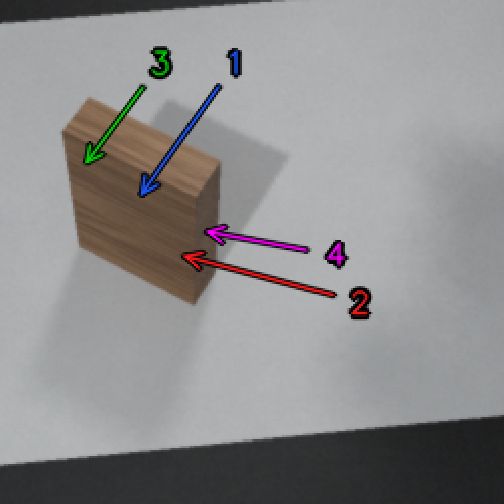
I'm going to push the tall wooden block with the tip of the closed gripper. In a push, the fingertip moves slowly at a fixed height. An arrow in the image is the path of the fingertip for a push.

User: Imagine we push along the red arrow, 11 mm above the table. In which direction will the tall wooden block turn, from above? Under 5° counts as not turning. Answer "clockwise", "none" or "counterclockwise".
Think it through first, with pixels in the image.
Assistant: The push goes from (333, 295) to (185, 256).
In the image, it goes mostly left.
The center of mass is at (143, 207). Projected to the push's height, it's at (146, 246).
The push's line passes through the center of mass.
Pushing left, through the center of mass, slides it with almost no turn.
Answer: none
